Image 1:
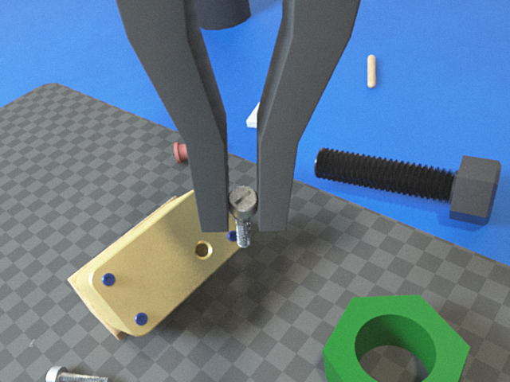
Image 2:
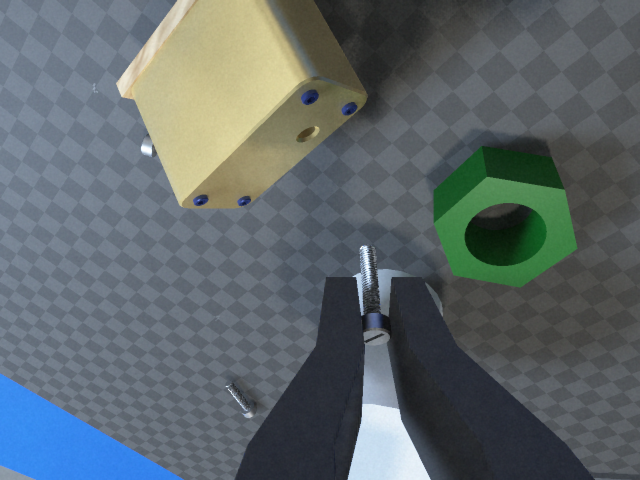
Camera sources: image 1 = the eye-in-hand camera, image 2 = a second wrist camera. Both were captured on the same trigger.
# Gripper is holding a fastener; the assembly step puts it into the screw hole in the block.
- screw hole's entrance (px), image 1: (203, 249)
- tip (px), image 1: (243, 241)
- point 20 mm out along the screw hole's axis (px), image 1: (225, 245)
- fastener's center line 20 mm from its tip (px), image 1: (243, 206)
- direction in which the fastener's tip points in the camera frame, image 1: [-0.01, 0.55, 0.83]
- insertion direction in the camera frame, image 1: [-0.45, 0.18, 0.87]
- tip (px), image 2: (367, 249)
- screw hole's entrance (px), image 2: (307, 134)
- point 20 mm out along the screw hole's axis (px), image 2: (341, 199)
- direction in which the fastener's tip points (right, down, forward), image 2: [0.00, -0.78, 0.63]
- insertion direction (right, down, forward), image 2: [-0.43, -0.87, 0.25]
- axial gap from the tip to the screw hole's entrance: 34.2 mm
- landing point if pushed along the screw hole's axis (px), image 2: (307, 134)
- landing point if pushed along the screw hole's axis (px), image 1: (202, 249)
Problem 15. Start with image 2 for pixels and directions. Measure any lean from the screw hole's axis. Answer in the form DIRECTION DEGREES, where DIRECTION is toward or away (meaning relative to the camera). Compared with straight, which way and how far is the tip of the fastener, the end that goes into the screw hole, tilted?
away 28
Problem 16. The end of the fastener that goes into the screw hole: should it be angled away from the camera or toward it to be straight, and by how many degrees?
Toward the camera, 28°
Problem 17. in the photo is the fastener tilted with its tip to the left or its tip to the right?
right
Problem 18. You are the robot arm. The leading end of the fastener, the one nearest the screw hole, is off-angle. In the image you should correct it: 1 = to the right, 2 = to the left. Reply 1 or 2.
2
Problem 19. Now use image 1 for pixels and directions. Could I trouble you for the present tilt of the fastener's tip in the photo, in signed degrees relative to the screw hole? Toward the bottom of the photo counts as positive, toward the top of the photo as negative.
+27°
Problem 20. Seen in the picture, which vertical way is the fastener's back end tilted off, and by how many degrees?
Up, 27°
